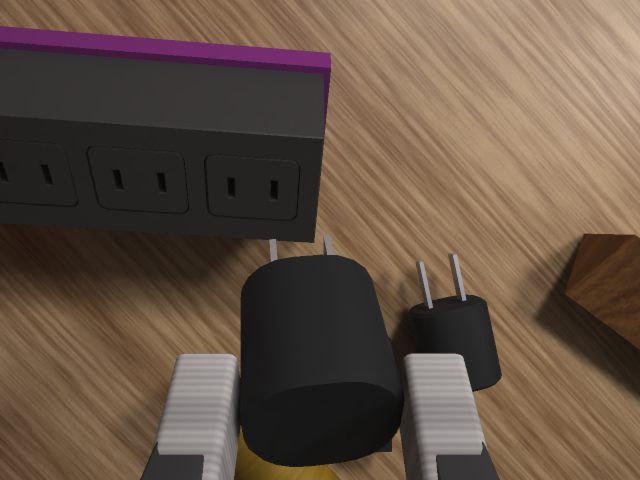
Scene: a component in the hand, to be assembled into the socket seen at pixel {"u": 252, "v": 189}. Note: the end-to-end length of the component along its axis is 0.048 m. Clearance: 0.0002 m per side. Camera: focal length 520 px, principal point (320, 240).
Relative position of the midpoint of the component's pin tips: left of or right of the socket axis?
Right
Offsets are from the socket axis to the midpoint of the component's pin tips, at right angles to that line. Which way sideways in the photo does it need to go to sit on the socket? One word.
left
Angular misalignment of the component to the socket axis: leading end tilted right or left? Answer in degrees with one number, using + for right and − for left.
-7
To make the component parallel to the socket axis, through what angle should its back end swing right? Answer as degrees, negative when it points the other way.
-7
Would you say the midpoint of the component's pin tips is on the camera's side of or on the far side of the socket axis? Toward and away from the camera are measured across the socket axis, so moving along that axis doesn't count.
Camera's side
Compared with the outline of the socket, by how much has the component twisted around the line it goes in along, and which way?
Anticlockwise, 5°.
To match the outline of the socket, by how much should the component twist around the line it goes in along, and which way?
Clockwise, 5°.
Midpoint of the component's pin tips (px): (299, 246)
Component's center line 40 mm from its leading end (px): (319, 389)
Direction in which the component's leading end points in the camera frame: [-0.12, -0.63, 0.77]
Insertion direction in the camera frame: [0.00, -0.63, 0.77]
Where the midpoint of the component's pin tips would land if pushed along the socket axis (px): (303, 171)
